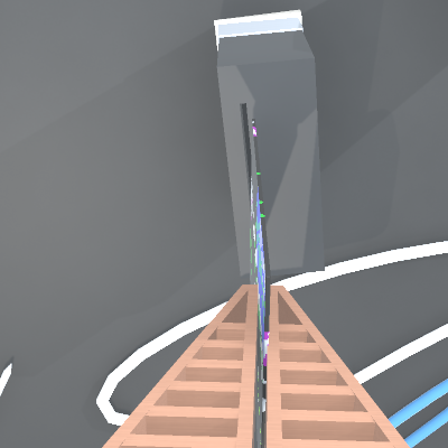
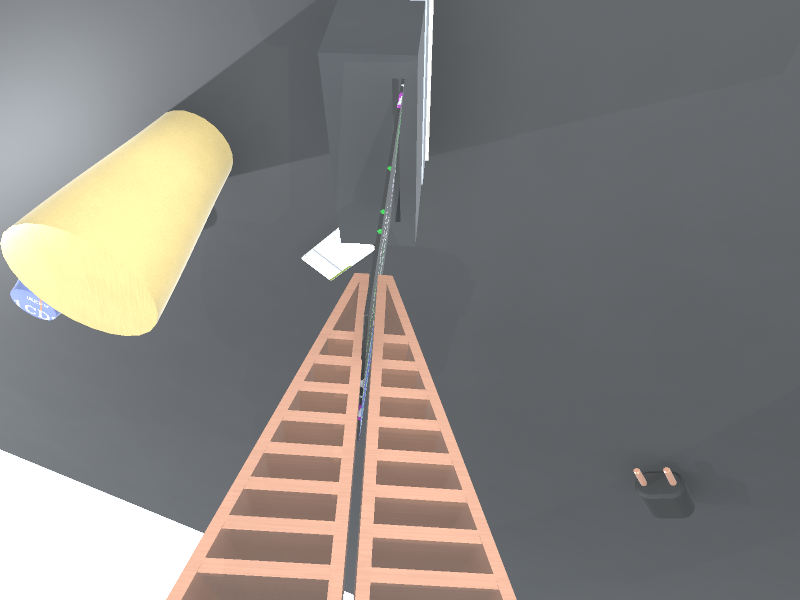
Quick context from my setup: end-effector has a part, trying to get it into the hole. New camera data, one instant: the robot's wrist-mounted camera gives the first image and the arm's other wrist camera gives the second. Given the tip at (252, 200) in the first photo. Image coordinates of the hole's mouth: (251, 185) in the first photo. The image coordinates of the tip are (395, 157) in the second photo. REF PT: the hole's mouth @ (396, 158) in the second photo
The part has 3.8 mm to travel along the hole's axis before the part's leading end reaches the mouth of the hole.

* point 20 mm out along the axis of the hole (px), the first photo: (252, 216)
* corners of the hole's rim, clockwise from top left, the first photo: (239, 105), (246, 104), (261, 257), (255, 258)
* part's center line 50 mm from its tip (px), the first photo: (258, 290)
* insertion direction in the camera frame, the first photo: [-0.03, -0.42, 0.91]
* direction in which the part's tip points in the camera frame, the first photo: [-0.03, -0.40, 0.92]
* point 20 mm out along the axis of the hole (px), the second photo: (390, 196)
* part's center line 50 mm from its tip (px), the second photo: (378, 271)
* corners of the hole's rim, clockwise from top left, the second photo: (391, 79), (398, 80), (400, 221), (395, 221)
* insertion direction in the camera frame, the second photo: [0.09, -0.76, 0.65]
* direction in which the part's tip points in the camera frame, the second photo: [0.09, -0.77, 0.63]
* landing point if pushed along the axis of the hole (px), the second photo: (396, 150)
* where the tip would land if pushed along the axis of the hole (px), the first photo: (251, 194)

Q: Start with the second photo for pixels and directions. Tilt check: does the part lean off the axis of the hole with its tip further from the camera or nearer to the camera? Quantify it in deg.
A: nearer, 1.2°

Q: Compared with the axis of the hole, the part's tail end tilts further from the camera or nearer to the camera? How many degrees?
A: further, 1.2°

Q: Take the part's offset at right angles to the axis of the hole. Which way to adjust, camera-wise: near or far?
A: Far.

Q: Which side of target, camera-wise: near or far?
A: Near.

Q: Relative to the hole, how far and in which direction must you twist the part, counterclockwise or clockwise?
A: Twist it 5.8° counterclockwise.

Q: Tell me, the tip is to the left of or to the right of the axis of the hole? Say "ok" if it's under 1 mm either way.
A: ok

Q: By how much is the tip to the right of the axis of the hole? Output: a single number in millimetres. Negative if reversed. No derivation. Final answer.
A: -0.4
